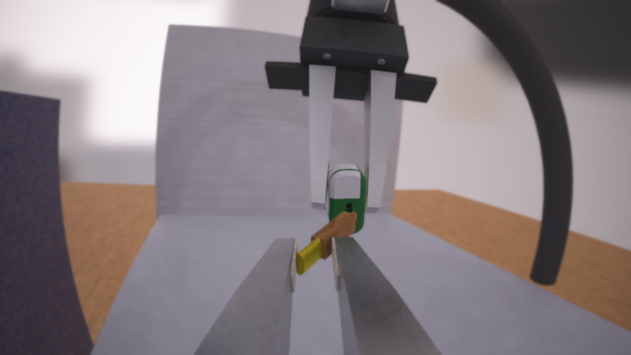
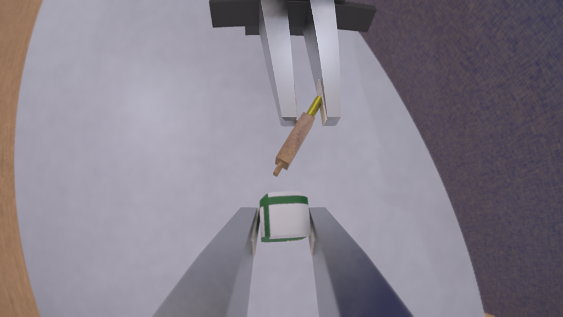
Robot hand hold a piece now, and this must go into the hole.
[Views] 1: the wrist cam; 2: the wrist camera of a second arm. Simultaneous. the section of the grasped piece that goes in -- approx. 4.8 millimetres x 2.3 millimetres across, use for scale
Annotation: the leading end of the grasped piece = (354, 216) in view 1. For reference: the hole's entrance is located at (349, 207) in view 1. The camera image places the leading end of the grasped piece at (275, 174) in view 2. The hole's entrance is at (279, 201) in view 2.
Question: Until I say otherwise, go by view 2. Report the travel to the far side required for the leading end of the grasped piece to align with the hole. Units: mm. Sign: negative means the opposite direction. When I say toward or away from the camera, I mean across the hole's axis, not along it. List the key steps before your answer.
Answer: View 2: tip at (275, 174), hole at (279, 201)
View 1: tip at (354, 216), hole at (349, 207)
Let g be the gap along the axis, d the offset away from view 2's camera, and s the offset to the right in view 2
s ≈ -1.0 mm
In view 2 it looks 12.0 mm out along the axis: 0.98 g - 0.21 d = 12.0
In view 1 it looks 4.5 mm out along the axis: 0.39 g + 0.85 d - 0.35 s = 4.5
Solving: g = 12.1 mm, d = -0.7 mm
=> +0.7
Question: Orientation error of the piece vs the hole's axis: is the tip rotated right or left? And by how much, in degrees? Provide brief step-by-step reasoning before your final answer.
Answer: Tip at (275, 174)
30 mm back along its center line: (305, 123)
If it were straight, that would be at (271, 115)
The difference has a component of 32.6 px right
At about 2.06 px/mm, that's 32.6 / 2.06 = 15.8 mm
Its tail end leans asin(15.8 / 30) = 32° that way, so its tip points left
=> left, 32°
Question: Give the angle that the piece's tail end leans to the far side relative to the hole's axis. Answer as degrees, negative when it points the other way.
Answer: +4
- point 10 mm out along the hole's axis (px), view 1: (351, 215)
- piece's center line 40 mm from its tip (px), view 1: (308, 256)
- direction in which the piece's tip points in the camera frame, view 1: [0.52, -0.26, 0.82]
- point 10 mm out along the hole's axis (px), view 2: (277, 179)
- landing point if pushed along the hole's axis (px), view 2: (276, 201)
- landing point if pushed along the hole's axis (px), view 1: (351, 206)
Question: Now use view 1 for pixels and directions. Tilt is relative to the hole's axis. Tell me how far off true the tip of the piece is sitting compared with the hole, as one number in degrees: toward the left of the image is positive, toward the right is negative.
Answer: -31°
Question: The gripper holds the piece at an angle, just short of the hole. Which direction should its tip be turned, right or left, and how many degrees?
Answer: Left, 31 degrees
